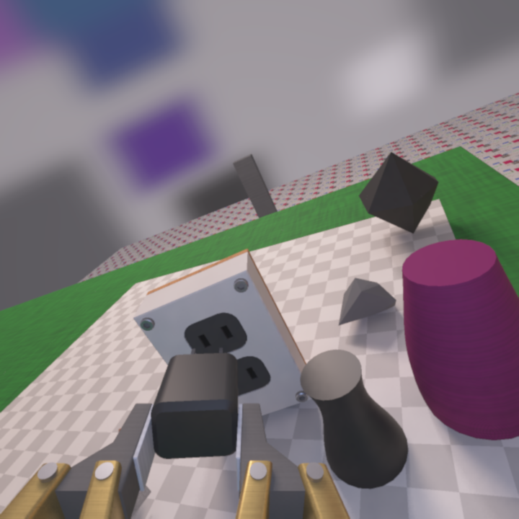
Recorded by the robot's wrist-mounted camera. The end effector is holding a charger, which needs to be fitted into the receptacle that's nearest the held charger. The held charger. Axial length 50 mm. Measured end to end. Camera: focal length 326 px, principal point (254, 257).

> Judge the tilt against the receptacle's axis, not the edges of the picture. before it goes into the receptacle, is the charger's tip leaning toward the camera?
no

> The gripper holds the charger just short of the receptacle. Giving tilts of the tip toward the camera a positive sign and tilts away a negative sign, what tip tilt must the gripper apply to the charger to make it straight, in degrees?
+11°

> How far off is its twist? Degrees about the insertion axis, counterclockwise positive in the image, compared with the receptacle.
-25

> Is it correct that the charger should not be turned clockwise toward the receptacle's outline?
Yes

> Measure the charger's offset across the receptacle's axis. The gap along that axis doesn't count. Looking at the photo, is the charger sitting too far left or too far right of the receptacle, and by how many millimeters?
Too far left, 2.4 mm
